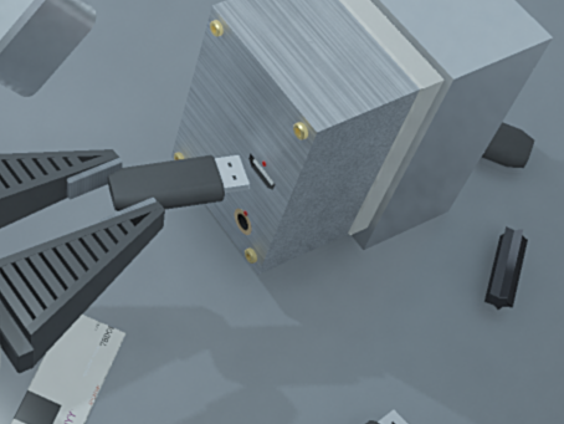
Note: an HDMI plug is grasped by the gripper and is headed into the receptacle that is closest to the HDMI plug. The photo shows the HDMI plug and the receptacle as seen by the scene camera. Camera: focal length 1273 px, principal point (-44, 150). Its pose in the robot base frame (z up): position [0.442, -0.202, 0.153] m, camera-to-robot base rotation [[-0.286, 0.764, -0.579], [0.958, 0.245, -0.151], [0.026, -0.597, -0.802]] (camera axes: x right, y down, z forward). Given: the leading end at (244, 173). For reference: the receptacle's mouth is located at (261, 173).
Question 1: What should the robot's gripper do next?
Swing the HDMI plug's back end 15° toward the bottom of the picture and 15° nearer to the camera, pivoting on its leading end. Roll it 10° clockwise, as seen from its back end. Move the HDMI plug 1.9 mm toward the bottom of the picture and 1.5 mm nearer to the camera. Then push it straight in.
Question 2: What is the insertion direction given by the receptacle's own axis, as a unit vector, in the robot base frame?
[-0.68, 0.73, 0.00]
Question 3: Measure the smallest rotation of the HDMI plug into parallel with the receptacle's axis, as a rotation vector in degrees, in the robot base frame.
[-5, -4, 20]
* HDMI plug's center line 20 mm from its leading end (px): (186, 182)
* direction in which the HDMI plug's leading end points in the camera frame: [0.99, -0.14, 0.01]
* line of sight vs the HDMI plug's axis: 77°
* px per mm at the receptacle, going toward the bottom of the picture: 2.9
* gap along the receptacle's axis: 5.2 mm
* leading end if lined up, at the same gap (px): (248, 178)
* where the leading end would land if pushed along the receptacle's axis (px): (256, 168)
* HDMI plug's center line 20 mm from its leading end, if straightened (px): (194, 194)
